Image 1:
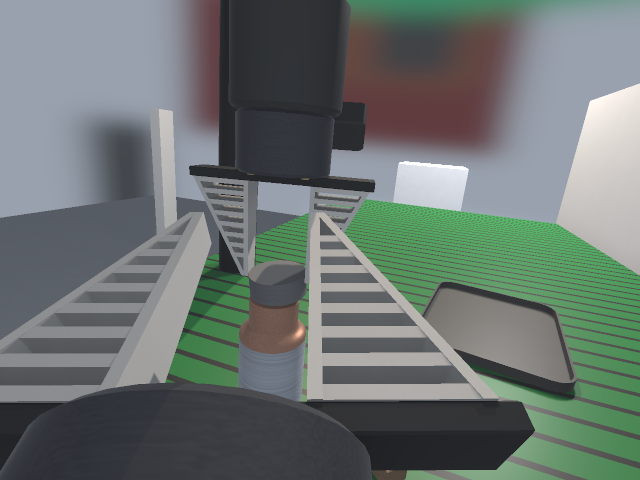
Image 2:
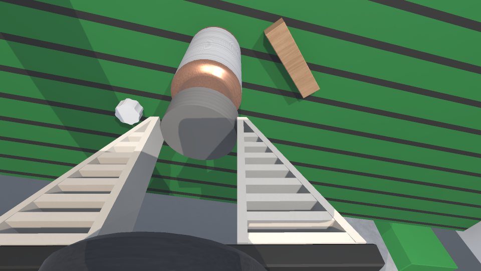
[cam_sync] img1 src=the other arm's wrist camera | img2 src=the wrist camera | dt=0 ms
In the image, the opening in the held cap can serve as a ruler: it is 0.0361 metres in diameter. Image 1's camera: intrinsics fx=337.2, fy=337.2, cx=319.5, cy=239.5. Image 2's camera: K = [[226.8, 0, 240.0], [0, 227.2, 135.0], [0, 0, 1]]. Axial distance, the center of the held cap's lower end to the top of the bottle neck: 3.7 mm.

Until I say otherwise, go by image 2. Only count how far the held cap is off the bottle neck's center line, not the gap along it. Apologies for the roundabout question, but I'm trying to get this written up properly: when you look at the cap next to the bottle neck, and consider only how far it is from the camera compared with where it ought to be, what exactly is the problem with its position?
It's too close to the camera
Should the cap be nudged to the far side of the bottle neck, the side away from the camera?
Yes
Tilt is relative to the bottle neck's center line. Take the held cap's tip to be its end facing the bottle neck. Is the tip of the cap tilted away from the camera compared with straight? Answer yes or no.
no
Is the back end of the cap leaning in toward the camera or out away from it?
away
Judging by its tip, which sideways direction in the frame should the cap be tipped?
Left
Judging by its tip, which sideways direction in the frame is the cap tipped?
Right
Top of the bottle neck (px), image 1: x=274, y=297
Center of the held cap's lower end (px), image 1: x=278, y=291
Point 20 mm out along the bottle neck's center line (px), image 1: x=275, y=271
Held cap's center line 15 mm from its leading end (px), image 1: x=277, y=272
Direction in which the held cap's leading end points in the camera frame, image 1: [0.01, 0.94, 0.35]
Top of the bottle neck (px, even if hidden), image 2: x=202, y=117
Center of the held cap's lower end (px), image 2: x=204, y=116
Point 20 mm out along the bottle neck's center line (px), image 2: x=197, y=139
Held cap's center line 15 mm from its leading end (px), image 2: x=199, y=134
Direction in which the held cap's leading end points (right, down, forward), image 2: [0.07, -0.70, 0.71]
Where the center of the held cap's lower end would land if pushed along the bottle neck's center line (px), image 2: x=204, y=113
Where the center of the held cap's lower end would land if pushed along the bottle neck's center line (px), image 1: x=278, y=296
